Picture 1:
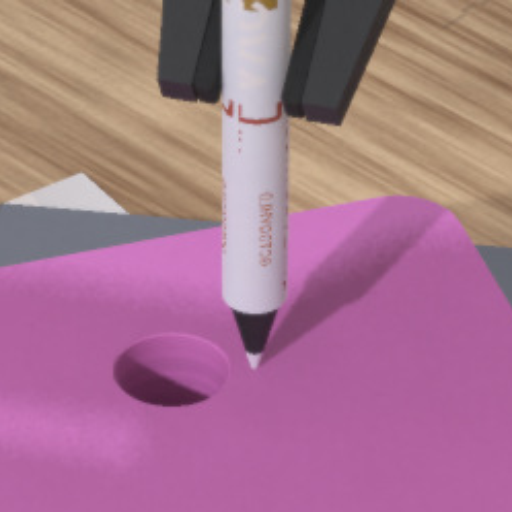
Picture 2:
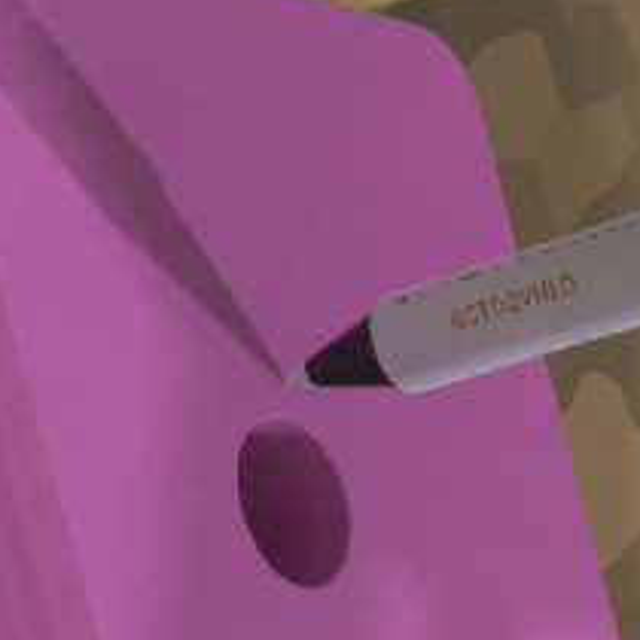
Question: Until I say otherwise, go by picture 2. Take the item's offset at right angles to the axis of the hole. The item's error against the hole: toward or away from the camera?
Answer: Away

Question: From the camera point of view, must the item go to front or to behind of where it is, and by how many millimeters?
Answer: To front, 3 mm

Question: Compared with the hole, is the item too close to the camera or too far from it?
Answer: Too far

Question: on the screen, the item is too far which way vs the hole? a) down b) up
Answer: b

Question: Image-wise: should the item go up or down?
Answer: Down

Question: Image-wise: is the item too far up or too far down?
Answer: Too far up
